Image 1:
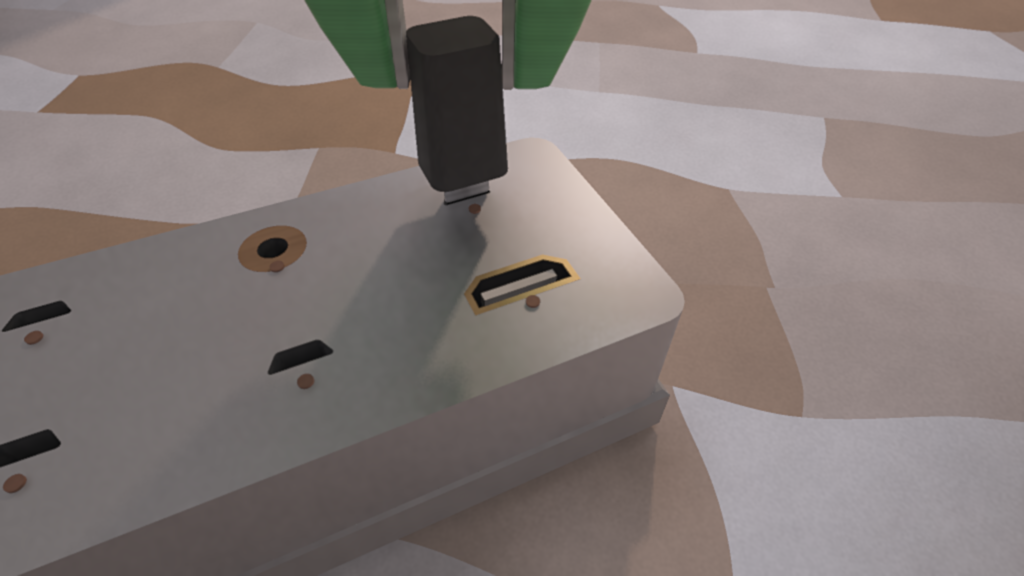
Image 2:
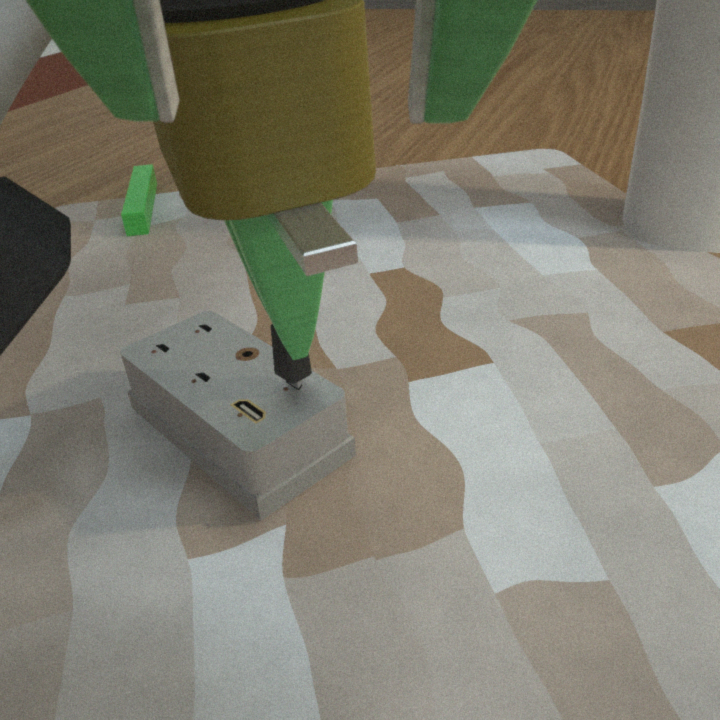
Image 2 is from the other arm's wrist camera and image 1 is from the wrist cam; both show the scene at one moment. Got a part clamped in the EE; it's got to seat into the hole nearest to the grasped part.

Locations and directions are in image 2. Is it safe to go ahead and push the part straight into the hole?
Yes. It's lined up and straight, so guide it straight in.
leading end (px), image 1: [464, 192]
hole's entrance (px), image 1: [464, 193]
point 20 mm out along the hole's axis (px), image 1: [455, 79]
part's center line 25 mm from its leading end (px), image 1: [452, 40]
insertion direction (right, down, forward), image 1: [0.00, 0.66, 0.75]
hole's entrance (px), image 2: [294, 384]
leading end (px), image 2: [294, 383]
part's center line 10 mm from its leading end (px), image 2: [291, 361]
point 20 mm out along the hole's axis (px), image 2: [289, 340]
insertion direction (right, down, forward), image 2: [0.05, 0.82, 0.57]
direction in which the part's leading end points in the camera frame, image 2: [0.05, 0.82, 0.56]
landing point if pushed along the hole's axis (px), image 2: [294, 384]
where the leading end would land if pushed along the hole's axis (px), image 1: [465, 194]
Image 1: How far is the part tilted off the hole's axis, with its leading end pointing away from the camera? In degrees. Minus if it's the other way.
0
